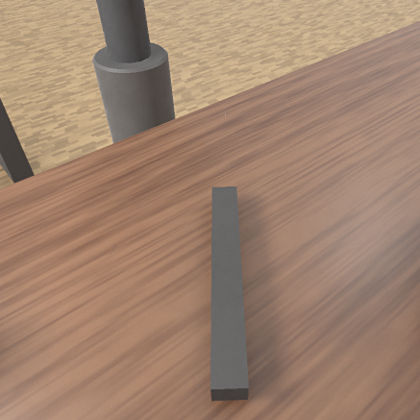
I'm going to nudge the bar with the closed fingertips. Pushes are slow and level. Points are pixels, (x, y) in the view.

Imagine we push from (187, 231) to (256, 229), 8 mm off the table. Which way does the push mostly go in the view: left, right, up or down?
right

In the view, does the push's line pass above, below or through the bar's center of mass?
Above it

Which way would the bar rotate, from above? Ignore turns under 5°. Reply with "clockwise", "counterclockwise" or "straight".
clockwise
